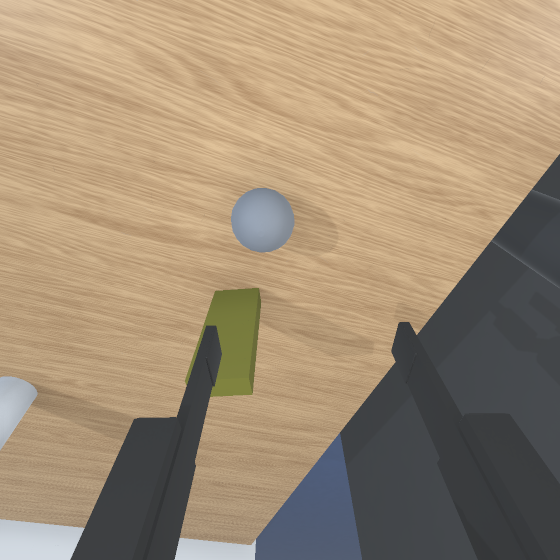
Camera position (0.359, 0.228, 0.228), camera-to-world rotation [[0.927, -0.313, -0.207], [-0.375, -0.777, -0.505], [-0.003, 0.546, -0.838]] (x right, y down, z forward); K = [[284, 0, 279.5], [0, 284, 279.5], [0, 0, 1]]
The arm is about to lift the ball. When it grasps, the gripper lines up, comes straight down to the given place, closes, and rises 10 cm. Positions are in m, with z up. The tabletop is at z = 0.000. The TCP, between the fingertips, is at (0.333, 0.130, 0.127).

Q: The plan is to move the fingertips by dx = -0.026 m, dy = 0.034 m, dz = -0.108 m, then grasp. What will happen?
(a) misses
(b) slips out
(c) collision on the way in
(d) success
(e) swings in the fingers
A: d
